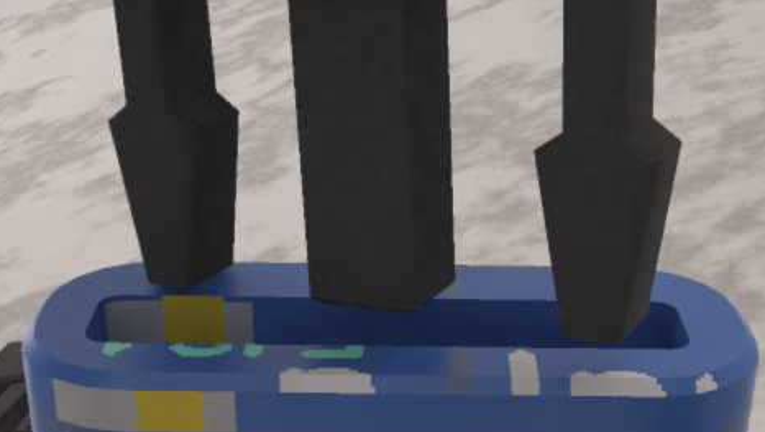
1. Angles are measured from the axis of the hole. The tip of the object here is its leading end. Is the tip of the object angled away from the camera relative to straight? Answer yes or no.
no
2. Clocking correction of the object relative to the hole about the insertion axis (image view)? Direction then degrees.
CCW 27 deg
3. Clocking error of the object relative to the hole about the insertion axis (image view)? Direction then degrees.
CW 27 deg
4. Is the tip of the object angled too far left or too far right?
Too far right
